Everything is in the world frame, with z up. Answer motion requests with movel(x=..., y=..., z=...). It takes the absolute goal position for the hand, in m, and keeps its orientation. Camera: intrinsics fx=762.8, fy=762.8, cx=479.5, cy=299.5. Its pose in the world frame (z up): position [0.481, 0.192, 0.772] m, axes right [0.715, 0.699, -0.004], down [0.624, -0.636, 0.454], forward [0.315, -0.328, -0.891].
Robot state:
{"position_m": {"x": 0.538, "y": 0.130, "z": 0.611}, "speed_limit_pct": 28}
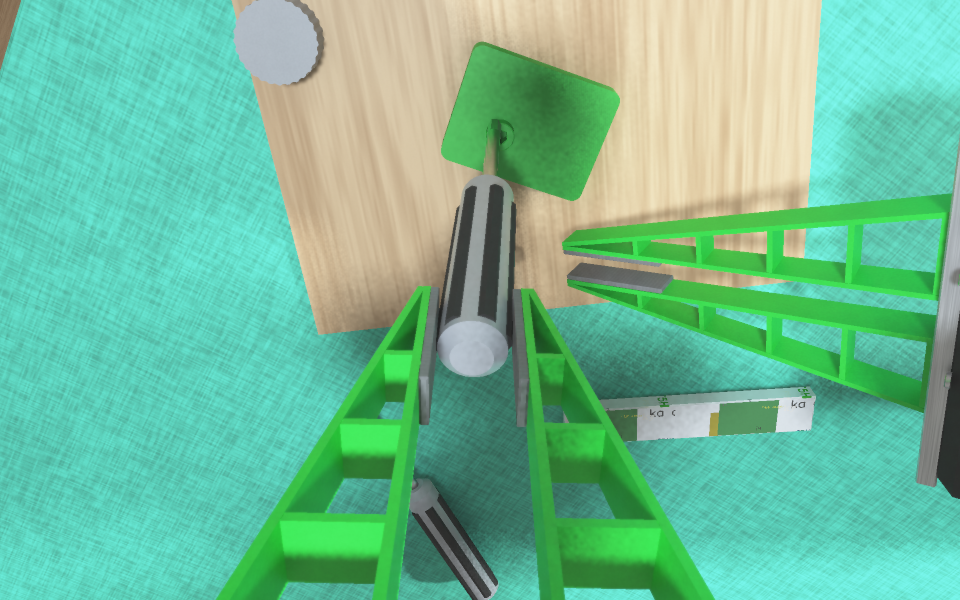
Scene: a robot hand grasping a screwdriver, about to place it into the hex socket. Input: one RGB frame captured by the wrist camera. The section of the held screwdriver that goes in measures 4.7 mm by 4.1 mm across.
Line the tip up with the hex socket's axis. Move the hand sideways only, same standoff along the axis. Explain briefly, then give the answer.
Now at {"x": 0.538, "y": 0.130, "z": 0.611}
Move by {"x": 0.005, "y": -0.002, "z": 0.000}
x: 0.538 + 0.005 = 0.543
y: 0.130 - 0.002 = 0.128
z: 0.611 + 0.000 = 0.611
Answer: movel(x=0.543, y=0.128, z=0.611)
